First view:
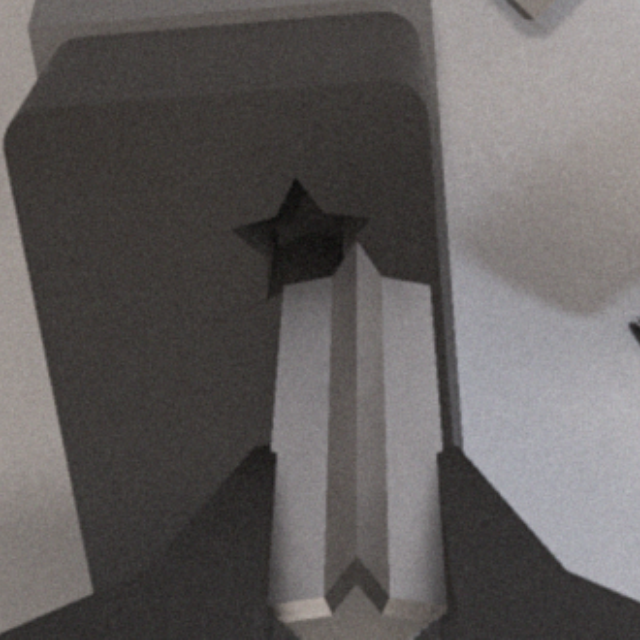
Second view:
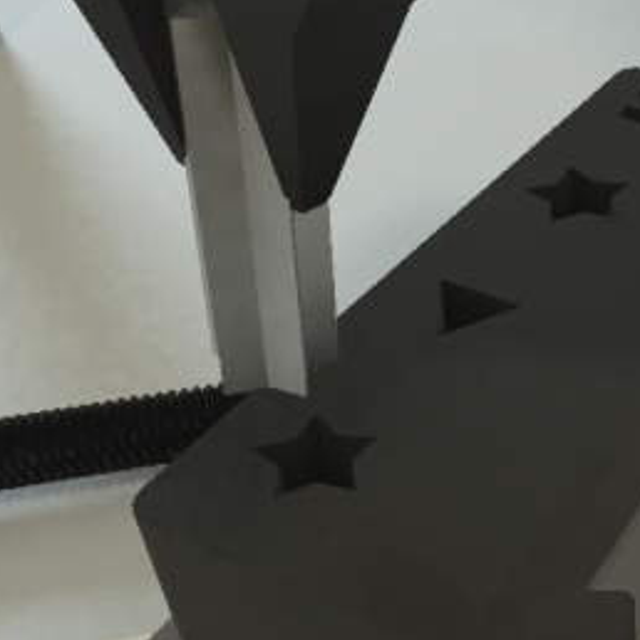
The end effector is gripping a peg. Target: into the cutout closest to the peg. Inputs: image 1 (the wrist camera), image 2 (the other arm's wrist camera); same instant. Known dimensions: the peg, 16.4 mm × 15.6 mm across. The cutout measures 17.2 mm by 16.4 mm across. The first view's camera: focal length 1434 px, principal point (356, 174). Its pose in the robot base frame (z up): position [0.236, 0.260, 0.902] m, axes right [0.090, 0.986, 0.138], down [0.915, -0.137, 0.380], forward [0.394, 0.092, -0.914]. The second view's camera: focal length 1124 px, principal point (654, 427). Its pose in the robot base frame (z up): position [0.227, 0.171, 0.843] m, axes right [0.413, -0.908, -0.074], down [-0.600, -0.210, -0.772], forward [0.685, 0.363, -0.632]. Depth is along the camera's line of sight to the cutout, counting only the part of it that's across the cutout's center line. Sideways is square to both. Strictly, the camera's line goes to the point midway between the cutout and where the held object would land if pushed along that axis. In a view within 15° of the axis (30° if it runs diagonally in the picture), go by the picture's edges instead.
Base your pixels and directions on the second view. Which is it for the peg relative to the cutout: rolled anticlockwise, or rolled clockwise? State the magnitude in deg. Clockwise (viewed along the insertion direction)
5° clockwise

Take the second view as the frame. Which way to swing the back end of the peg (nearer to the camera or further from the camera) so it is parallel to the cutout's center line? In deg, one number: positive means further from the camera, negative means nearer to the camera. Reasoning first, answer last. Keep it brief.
Tip at (274, 372)
30 mm back along its center line: (251, 163)
If it were straight, that would be at (230, 175)
The difference has a component of 10.3 px further from the camera
At about 4.31 px/mm, that's 10.3 / 4.31 = 2.4 mm
Its back end leans asin(2.4 / 30) = 5° that way, so its tip points nearer to the camera
Answer: -5

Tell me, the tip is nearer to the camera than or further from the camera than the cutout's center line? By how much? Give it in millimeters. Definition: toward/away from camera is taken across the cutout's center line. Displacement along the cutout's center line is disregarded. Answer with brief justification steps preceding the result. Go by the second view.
The second view: tip at (274, 372), cutout at (315, 456)
The first view: tip at (356, 299), cutout at (303, 244)
Let g be the gap along the axis, d the offset away from the second view's camera, and s the offset to the right in the second view
s ≈ -2.9 mm
In the second view it looks 12.2 mm out along the axis: 0.73 g + 0.68 d + 0.01 s = 12.2
In the first view it looks 6.7 mm across the axis (right is positive): 0.83 d - 0.56 s = 6.7
Solving: g = 11.1 mm, d = 6.1 mm
Answer: 6.1 mm further
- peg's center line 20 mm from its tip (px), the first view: (356, 412)
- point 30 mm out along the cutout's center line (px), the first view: (291, 374)
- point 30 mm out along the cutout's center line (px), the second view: (279, 278)
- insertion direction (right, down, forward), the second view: [-0.06, 0.73, 0.68]
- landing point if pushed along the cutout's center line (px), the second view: (287, 432)
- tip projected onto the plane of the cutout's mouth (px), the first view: (357, 256)
